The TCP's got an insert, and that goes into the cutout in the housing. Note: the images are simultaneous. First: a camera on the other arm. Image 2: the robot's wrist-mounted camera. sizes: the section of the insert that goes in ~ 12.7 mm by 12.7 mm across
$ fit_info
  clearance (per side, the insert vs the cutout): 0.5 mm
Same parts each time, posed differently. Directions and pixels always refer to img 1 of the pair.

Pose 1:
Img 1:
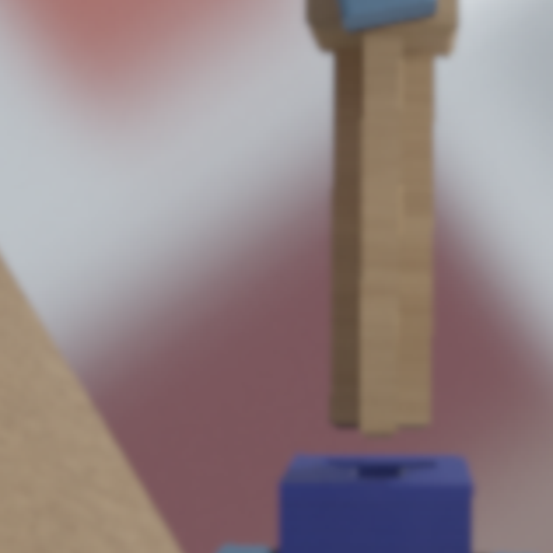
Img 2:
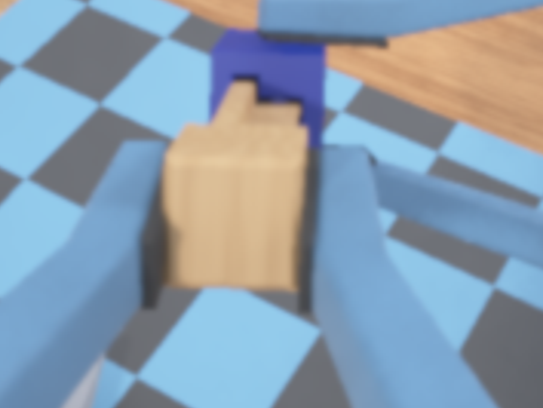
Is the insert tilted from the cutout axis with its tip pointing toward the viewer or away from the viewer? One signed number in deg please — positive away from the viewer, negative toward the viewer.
0

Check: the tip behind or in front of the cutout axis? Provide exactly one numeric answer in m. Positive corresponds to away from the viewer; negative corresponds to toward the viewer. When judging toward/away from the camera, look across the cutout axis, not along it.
0.0000

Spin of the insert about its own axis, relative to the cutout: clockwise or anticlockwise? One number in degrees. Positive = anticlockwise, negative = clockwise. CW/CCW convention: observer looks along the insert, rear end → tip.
0

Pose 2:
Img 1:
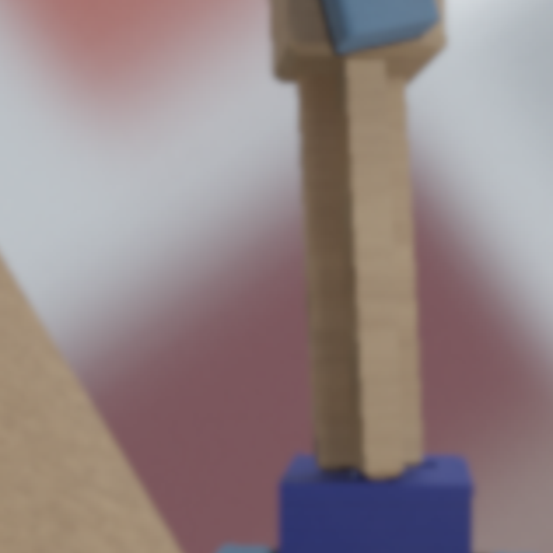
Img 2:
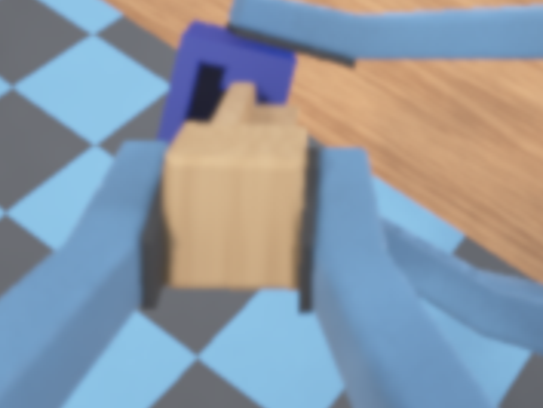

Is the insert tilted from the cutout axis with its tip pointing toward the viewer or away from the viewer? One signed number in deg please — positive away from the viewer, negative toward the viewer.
-3

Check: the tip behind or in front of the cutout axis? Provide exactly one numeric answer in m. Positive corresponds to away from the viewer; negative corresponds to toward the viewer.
-0.0078

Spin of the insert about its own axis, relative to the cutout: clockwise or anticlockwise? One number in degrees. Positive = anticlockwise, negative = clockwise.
+12

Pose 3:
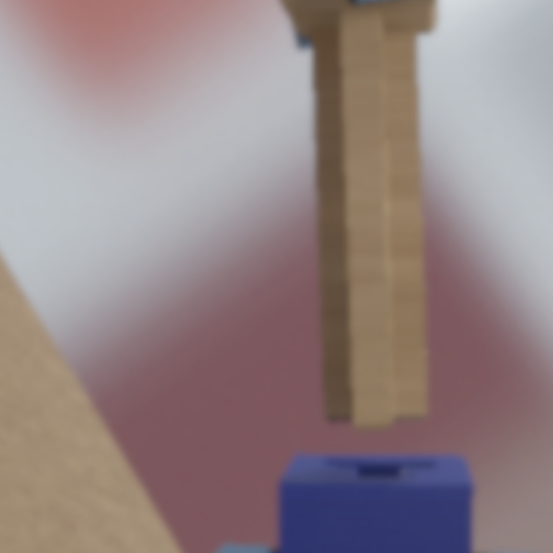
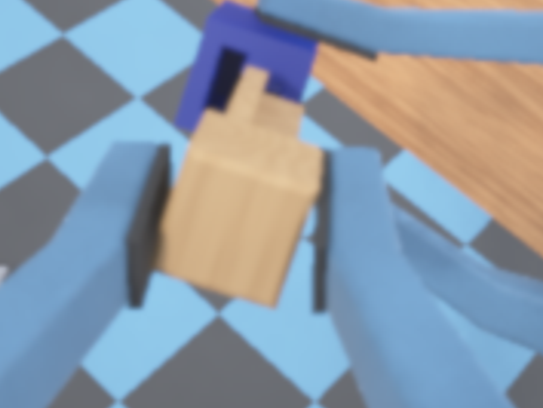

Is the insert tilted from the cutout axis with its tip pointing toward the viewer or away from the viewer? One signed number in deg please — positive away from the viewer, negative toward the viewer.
0

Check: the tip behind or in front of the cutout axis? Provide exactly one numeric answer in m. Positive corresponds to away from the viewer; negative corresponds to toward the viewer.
-0.0055

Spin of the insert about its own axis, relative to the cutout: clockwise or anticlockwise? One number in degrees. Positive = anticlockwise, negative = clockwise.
-1
